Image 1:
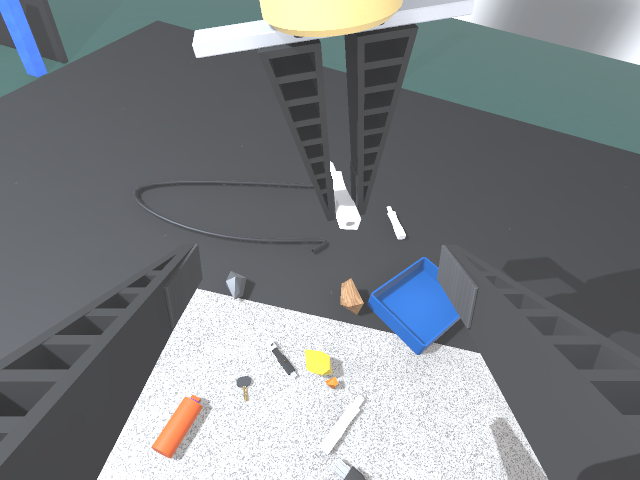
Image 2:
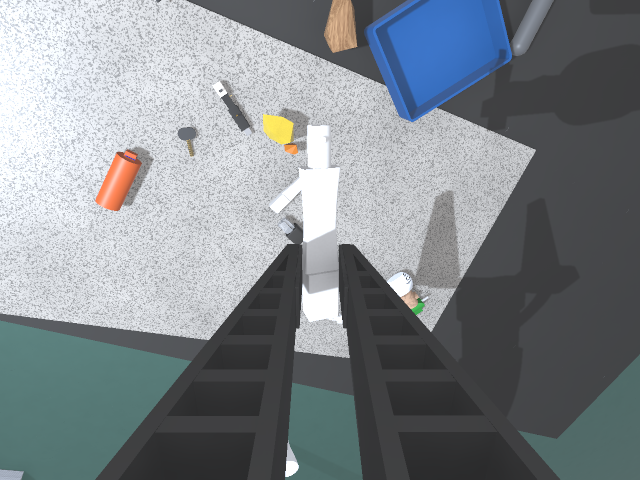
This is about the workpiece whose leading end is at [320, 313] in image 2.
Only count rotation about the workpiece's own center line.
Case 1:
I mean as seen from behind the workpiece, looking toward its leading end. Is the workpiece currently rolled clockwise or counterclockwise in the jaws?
counterclockwise

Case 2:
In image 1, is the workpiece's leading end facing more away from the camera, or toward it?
toward

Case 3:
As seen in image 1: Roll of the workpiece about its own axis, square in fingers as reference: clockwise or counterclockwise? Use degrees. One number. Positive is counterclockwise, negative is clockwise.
-18
